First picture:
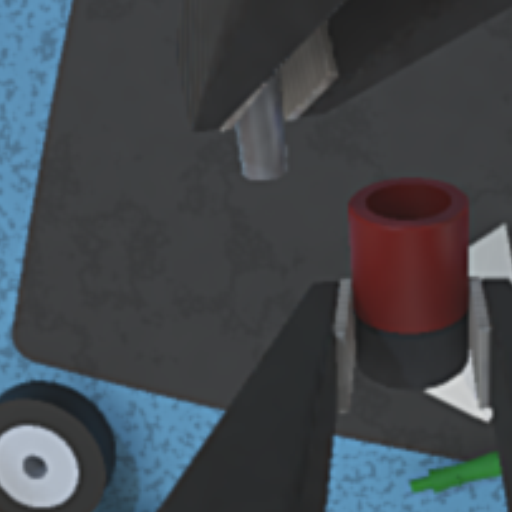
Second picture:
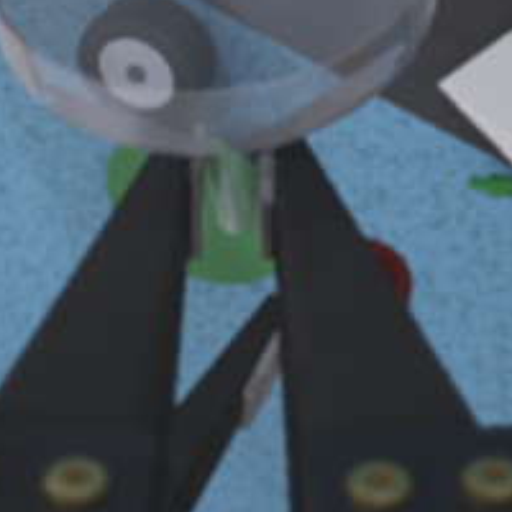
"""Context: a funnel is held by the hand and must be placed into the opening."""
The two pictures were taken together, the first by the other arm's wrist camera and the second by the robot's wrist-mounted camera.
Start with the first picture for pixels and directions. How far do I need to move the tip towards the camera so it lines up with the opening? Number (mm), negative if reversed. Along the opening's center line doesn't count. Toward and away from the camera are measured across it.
+2.6
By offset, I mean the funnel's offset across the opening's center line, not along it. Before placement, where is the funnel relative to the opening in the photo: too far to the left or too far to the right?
It's too far to the left.
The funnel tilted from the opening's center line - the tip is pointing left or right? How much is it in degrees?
right, 2°
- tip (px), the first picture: [265, 171]
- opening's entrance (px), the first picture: [408, 201]
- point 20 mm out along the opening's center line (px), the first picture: [404, 70]
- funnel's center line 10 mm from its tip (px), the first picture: [257, 106]
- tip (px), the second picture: [239, 217]
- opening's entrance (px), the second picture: [357, 281]
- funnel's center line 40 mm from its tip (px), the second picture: [221, 54]
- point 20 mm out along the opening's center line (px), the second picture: [366, 215]
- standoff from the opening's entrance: 4.8 mm
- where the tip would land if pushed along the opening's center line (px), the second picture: [240, 232]
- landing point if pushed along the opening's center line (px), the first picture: [267, 201]
